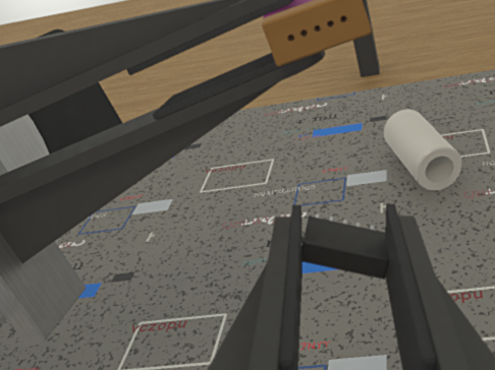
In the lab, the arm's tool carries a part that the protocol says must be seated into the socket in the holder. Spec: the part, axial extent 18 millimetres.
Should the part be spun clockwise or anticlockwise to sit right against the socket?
anticlockwise
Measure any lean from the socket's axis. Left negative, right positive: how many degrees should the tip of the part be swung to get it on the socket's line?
-4.2°
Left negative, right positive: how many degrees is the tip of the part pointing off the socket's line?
4.2°
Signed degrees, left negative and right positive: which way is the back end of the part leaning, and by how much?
-4.2°
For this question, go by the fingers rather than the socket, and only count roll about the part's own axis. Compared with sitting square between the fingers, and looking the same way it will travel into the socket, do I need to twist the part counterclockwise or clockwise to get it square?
counterclockwise
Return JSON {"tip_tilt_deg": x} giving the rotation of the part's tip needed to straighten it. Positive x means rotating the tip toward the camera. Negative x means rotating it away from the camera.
{"tip_tilt_deg": 9.5}
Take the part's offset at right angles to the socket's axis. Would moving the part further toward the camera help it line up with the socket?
Yes
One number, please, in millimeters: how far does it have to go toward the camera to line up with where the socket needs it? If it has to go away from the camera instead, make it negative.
+34.4 mm
